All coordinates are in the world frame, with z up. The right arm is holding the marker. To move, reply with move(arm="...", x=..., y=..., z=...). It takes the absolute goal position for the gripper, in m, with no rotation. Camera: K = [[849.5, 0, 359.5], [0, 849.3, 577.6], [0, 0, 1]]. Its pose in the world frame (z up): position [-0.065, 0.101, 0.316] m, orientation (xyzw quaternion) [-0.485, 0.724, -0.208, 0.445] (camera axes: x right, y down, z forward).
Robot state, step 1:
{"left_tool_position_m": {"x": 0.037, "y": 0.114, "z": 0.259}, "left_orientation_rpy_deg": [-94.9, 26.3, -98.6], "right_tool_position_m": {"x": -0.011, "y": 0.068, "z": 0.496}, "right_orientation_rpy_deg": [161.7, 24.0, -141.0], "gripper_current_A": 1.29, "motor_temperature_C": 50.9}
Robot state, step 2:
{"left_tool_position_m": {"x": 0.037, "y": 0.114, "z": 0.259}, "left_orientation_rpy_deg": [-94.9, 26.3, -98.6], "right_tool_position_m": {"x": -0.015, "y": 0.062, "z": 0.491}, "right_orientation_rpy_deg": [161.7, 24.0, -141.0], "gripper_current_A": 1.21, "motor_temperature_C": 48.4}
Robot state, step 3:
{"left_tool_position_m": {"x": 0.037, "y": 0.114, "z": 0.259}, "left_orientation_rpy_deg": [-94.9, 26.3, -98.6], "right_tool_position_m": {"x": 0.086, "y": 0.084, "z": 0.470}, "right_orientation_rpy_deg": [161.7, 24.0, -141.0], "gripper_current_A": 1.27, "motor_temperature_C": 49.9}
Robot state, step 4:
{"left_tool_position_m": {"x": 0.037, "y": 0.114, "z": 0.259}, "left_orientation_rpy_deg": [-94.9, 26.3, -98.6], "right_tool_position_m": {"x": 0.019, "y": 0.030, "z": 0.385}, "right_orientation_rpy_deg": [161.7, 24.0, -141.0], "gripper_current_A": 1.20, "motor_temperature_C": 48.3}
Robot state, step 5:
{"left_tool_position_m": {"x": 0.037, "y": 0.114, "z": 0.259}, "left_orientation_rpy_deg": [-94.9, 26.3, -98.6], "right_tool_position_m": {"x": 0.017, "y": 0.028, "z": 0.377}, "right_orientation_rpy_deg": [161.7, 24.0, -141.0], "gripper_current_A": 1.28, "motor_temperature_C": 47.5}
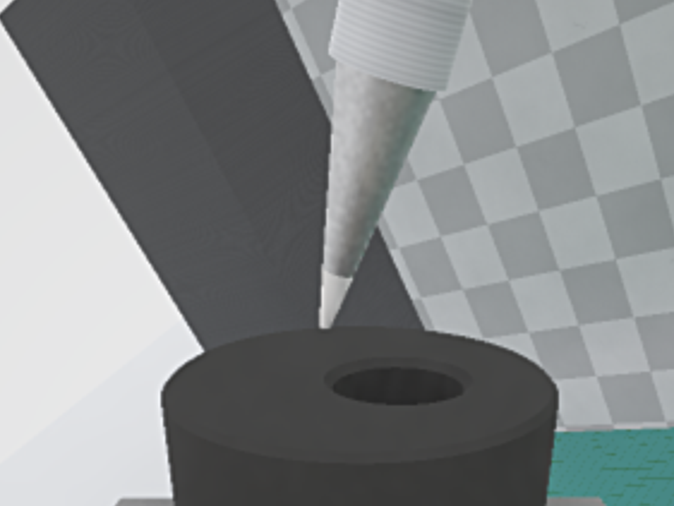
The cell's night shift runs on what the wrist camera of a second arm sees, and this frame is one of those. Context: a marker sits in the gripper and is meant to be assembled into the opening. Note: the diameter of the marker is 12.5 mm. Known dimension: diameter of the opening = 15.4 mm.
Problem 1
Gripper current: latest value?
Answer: 1.28 A

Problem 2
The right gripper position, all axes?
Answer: {"x": 0.017, "y": 0.028, "z": 0.377}

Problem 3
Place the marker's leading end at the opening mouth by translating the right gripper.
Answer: move(arm="right", x=0.008, y=0.023, z=0.370)
